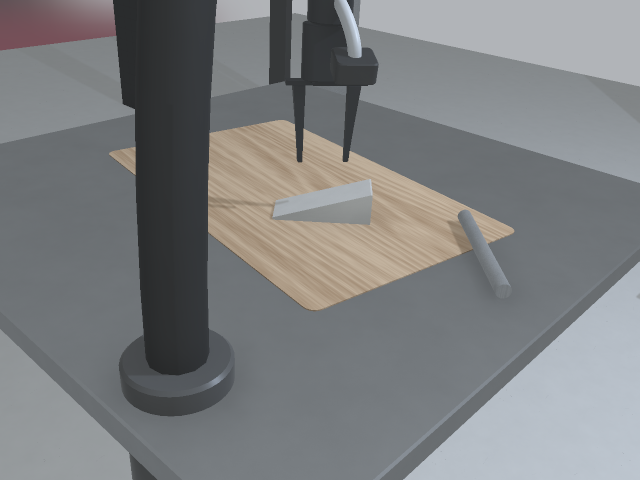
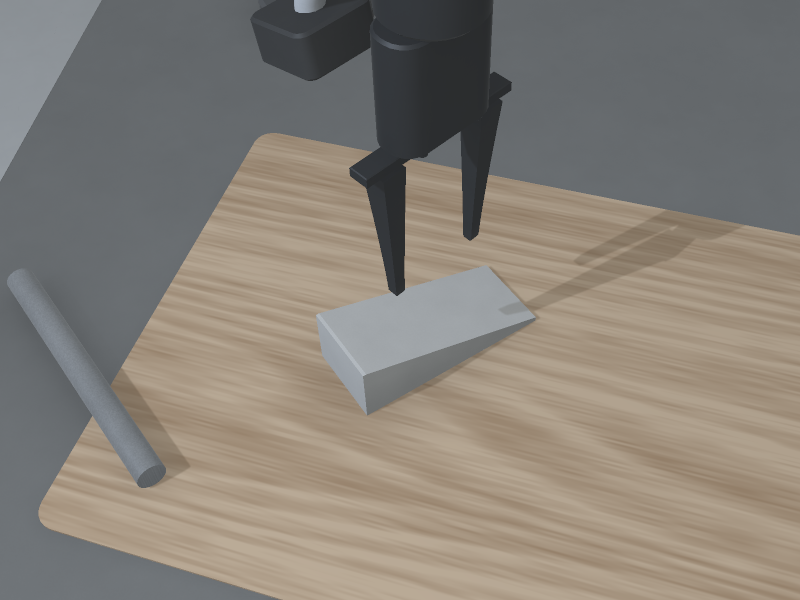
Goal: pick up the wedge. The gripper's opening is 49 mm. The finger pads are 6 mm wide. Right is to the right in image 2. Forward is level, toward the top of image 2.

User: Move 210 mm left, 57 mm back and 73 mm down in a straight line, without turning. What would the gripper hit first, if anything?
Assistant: The steel rod
